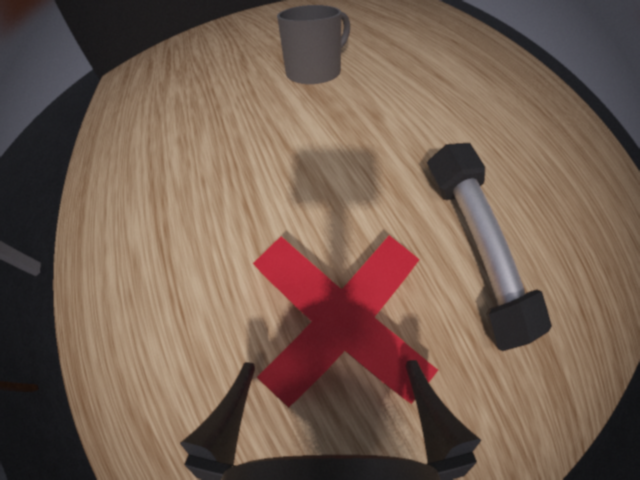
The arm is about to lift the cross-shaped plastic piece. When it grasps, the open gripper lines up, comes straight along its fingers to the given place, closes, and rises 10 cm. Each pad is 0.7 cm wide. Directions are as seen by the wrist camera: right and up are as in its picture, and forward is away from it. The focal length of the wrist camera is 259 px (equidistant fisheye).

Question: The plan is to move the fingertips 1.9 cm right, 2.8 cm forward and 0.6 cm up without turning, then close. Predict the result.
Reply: A finger hits the cross-shaped plastic piece on the way in.
